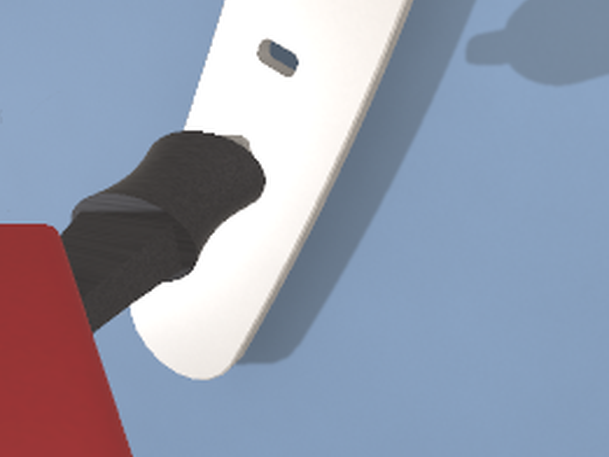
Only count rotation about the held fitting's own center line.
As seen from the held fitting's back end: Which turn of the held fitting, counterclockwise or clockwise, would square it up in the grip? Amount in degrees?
18.1° clockwise

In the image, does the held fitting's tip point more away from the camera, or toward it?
away

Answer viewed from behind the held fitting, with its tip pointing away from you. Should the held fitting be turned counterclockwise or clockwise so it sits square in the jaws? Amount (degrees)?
18.1° clockwise
